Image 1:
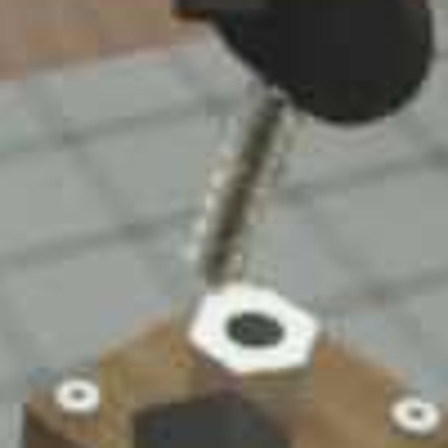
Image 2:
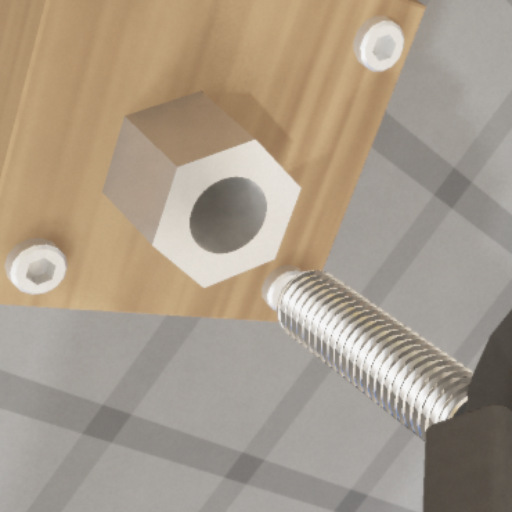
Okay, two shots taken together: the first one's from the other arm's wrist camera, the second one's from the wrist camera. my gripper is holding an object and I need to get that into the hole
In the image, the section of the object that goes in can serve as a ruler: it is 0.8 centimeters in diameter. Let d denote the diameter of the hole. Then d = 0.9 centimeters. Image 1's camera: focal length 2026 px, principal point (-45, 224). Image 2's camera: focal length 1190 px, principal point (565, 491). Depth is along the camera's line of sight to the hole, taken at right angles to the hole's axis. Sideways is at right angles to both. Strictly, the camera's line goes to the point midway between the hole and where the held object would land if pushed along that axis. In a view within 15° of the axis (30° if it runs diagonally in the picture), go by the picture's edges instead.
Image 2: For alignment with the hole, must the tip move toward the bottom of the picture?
No
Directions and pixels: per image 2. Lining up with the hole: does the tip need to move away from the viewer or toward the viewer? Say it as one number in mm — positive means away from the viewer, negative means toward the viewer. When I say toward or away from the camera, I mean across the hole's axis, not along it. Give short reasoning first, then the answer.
Image 2: tip at (309, 303), hole at (229, 215)
Image 1: tip at (215, 267), hole at (254, 330)
Let g be the gap along the axis, d the offset away from image 2's camera, and s the offset downward in image 2
s ≈ 0.7 mm
In image 2 it looks 11.8 mm out along the axis: 0.65 g + 0.76 d = 11.8
In image 1 it looks 7.7 mm out along the axis: 0.77 g - 0.21 d + 0.6 s = 7.7
Solving: g = 11.1 mm, d = 6.0 mm
Final answer: -6.0
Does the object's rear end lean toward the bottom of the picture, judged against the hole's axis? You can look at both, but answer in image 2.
No
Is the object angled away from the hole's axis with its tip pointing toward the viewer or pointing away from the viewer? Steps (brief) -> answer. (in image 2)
Tip at (309, 303)
20 mm back along its center line: (410, 378)
If it were straight, that would be at (418, 410)
The difference has a component of 24.7 px toward the viewer
At about 6.39 px/mm, that's 24.7 / 6.39 = 3.9 mm
Its rear end leans asin(3.9 / 20) = 11° that way, so its tip points away from the viewer
Final answer: Away
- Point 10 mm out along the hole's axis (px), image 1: (260, 272)
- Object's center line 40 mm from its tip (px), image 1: (307, 22)
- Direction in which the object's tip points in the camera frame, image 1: [-0.20, 0.75, 0.63]
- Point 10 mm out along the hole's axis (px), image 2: (278, 263)
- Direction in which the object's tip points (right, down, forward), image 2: [-0.62, -0.45, 0.64]
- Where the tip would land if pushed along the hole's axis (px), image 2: (255, 251)
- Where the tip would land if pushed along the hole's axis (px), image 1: (209, 331)
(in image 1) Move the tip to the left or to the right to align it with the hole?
Right
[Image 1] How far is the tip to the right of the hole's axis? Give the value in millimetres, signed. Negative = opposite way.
-6.0
